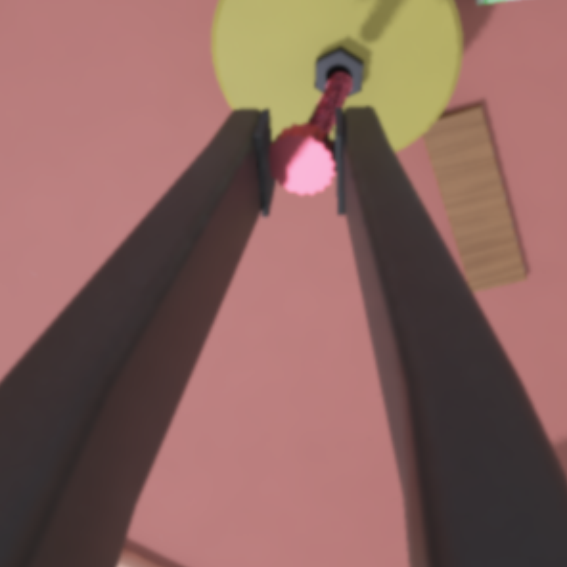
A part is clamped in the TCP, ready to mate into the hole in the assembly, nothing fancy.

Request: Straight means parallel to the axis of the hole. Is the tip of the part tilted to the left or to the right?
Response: The tip is tilted to the right.
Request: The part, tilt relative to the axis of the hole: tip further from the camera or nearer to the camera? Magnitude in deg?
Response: Nearer, 6°
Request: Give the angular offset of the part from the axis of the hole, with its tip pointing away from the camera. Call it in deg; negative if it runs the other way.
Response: -6
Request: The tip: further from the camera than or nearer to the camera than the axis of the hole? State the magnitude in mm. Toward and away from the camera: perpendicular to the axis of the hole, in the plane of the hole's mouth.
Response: Nearer, 2.0 mm
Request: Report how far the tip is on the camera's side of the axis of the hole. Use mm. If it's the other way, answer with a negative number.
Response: 2.0
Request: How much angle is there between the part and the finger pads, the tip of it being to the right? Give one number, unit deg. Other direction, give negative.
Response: 12
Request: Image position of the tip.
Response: (341, 82)
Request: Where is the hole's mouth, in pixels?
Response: (338, 77)
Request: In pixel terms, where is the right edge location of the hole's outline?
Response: (352, 79)
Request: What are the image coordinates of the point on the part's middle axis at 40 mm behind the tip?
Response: (301, 162)
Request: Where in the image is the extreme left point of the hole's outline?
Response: (325, 75)
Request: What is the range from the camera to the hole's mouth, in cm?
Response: 17.7 cm
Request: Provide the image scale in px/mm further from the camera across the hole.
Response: 3.5
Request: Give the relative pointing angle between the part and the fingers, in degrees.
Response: 13°
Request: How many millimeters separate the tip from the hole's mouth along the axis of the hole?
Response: 9.3 mm
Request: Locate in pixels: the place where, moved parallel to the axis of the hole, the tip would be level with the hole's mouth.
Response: (343, 70)
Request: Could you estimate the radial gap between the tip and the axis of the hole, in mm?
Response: 2.2 mm
